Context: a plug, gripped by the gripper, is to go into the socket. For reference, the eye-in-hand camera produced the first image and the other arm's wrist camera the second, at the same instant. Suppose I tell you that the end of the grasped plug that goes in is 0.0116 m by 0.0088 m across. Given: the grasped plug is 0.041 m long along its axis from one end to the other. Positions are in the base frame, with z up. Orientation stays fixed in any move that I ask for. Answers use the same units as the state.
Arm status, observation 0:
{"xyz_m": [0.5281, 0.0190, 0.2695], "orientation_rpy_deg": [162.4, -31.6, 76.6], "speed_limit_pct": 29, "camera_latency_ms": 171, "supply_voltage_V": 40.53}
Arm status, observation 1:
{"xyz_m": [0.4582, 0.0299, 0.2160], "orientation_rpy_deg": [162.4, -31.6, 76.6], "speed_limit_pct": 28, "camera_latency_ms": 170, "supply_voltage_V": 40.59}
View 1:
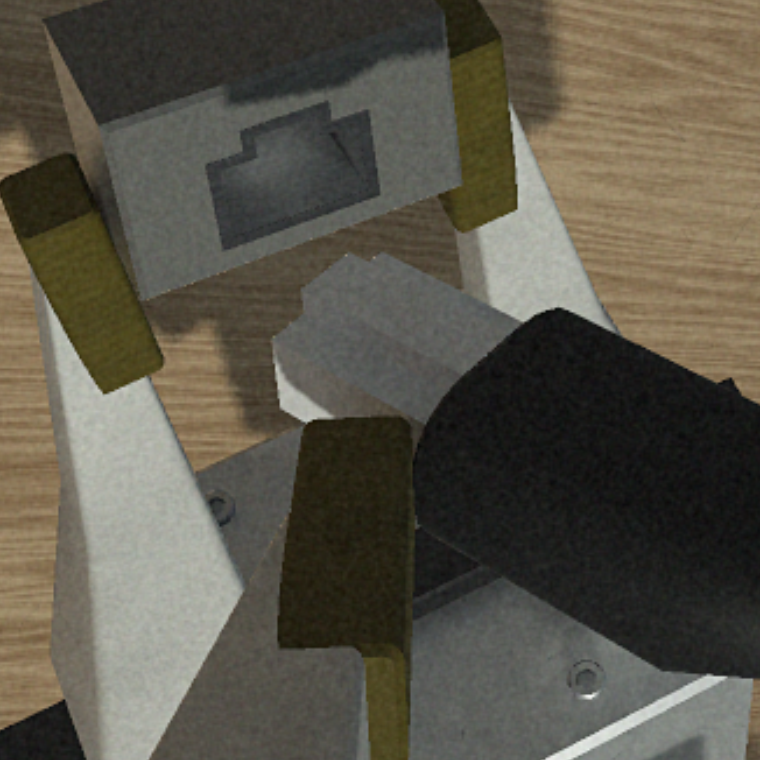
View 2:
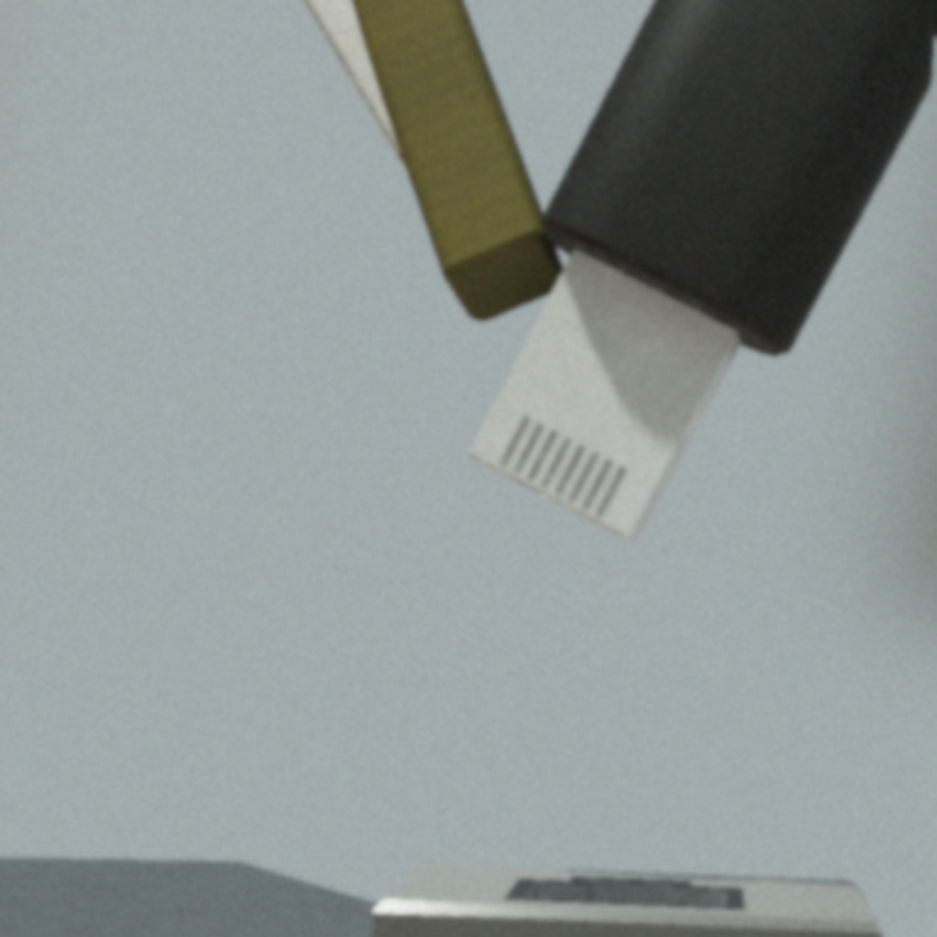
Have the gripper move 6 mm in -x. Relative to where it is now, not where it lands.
[-0.0060, 0.0000, 0.0000]
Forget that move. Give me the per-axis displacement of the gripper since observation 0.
[-0.0699, 0.0109, -0.0535]
